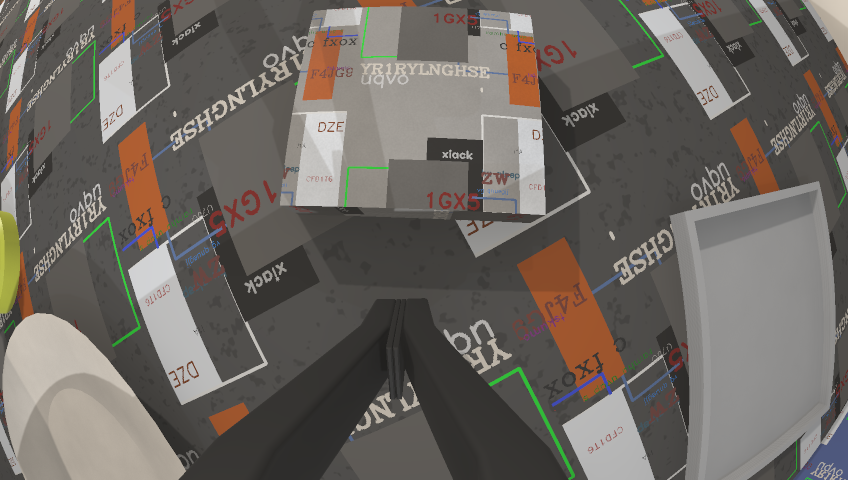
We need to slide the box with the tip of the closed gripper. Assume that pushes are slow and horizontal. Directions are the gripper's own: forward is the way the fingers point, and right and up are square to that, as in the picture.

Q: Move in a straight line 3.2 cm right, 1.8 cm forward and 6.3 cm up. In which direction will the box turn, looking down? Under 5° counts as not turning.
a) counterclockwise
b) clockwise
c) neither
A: a

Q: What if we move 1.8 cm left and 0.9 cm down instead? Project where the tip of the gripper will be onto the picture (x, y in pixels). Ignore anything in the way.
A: (359, 339)
